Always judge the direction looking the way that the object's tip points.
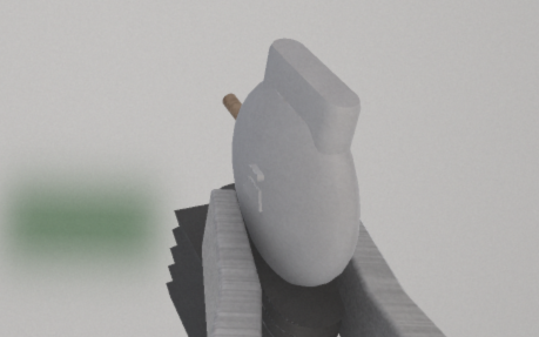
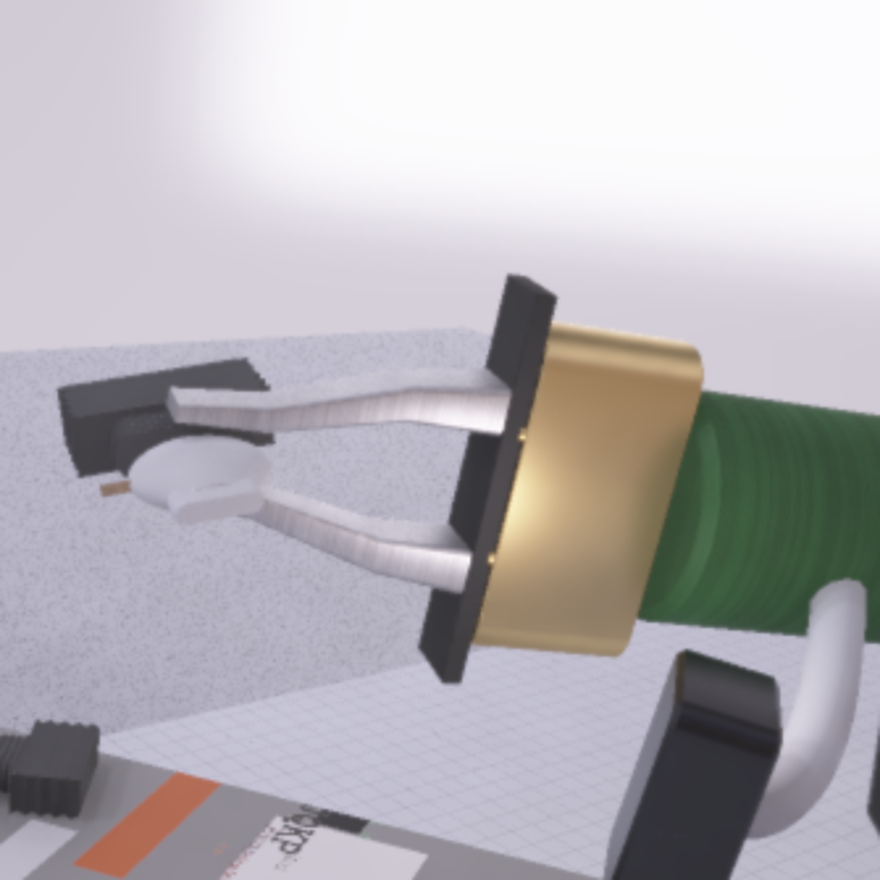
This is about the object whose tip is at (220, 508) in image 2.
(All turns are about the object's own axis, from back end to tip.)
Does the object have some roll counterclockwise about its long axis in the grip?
no
